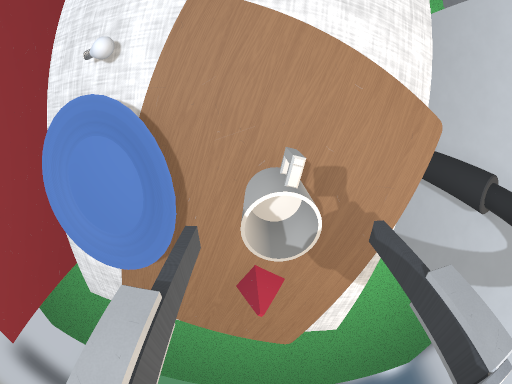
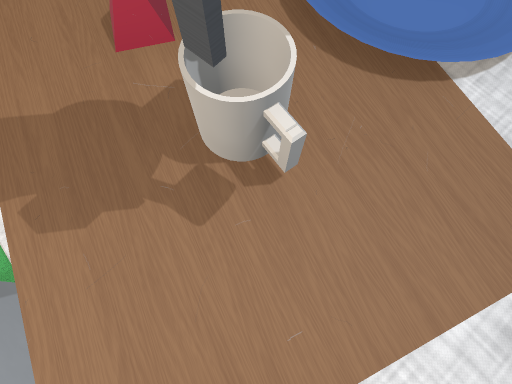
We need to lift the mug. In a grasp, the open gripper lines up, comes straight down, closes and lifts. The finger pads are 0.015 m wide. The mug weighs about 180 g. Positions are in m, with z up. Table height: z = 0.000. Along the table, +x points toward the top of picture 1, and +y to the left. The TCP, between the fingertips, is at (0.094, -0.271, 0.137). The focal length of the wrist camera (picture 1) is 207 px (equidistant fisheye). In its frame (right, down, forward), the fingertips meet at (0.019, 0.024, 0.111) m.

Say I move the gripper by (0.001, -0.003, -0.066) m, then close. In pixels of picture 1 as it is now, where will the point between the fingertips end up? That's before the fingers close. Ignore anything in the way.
(282, 190)

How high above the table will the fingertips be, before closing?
0.071 m

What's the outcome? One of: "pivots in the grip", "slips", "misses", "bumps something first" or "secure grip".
slips
